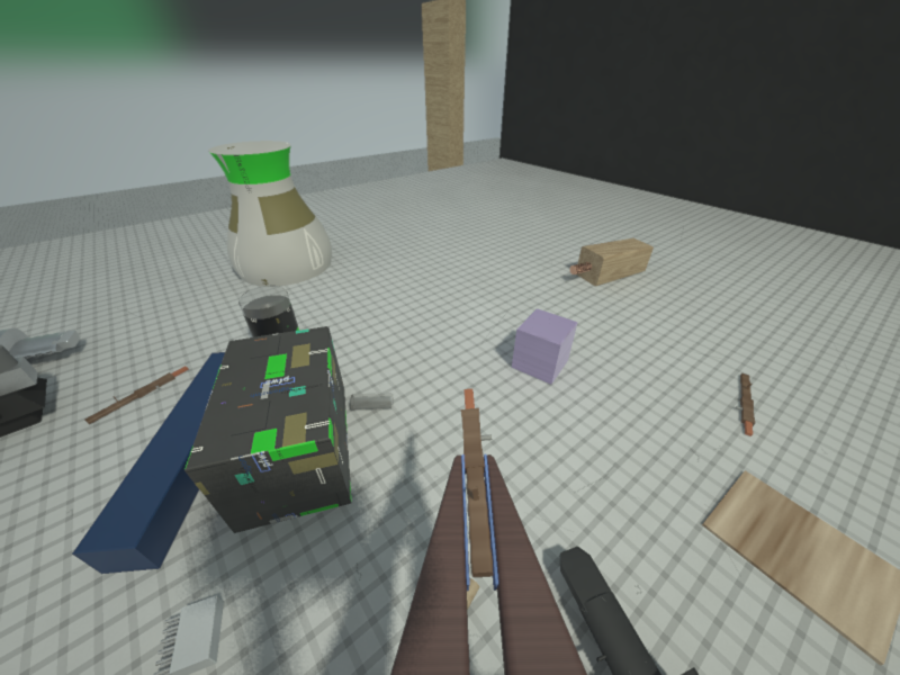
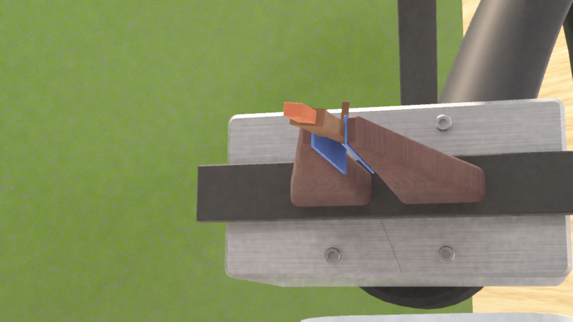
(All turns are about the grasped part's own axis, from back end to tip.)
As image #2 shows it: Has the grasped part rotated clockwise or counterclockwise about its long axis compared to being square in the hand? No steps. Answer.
Clockwise
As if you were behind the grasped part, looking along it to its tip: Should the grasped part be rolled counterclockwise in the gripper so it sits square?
No
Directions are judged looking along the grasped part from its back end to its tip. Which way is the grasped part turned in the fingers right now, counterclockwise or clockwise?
Counterclockwise
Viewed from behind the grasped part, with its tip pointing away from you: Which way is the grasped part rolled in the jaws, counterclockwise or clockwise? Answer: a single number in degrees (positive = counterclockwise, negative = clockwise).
7
